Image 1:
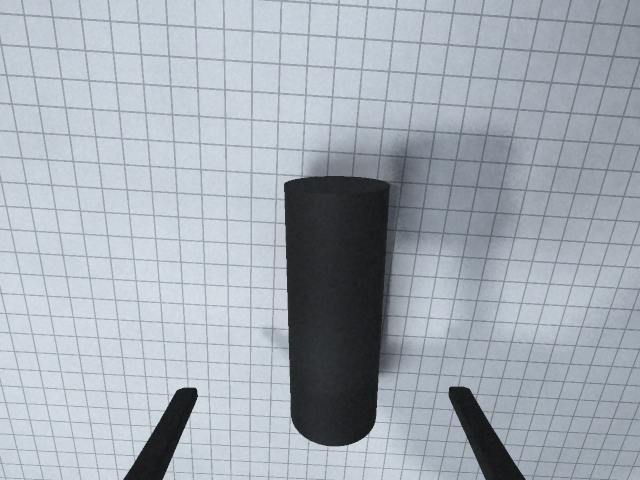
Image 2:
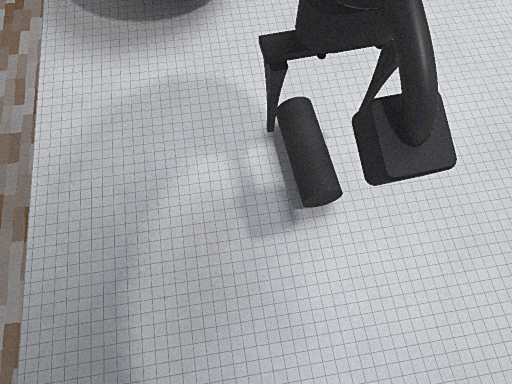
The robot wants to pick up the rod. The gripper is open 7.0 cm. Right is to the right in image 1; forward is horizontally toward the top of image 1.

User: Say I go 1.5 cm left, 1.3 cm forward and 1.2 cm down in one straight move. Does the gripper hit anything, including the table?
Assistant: No
